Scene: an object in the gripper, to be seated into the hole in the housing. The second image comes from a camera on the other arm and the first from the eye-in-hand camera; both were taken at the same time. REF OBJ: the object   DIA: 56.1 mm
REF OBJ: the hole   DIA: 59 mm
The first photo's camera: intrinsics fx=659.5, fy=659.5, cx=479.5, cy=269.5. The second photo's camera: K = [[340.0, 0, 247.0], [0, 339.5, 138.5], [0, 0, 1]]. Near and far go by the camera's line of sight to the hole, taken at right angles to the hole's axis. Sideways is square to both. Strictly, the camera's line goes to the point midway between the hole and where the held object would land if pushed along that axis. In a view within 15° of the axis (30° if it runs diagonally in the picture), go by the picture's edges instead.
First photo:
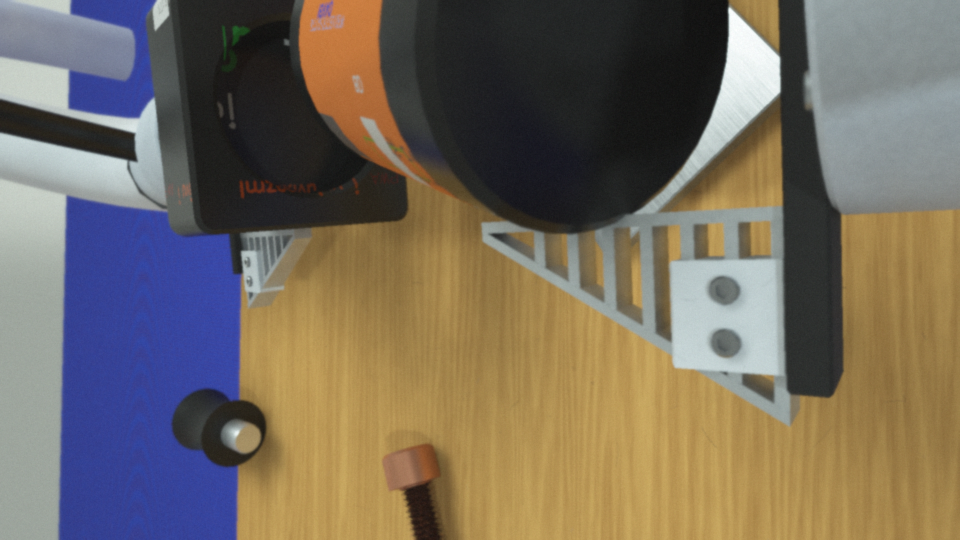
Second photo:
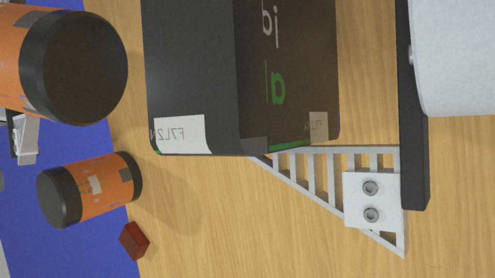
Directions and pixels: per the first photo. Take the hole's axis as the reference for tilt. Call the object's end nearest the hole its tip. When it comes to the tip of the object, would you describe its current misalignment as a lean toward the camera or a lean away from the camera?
Away
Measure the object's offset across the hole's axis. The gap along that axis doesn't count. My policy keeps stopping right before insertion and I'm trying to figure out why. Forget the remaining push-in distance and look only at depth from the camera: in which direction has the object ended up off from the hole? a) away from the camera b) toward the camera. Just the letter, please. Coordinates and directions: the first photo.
b
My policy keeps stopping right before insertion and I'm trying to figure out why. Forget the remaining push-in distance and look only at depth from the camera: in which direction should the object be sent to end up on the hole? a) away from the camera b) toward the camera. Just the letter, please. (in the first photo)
a
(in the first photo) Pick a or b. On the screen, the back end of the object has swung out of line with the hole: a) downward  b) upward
a
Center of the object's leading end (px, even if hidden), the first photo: [402, 51]
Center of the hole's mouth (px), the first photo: [307, 106]
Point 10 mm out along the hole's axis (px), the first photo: [319, 101]
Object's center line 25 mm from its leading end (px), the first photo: [443, 51]
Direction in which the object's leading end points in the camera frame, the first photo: [-0.46, -0.28, 0.85]
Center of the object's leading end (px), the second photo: [91, 71]
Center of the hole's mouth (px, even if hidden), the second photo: [221, 48]
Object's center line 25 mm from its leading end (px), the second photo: [54, 64]
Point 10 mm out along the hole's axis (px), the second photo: [202, 52]
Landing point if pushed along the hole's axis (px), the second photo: [209, 46]
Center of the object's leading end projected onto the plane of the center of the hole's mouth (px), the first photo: [286, 104]
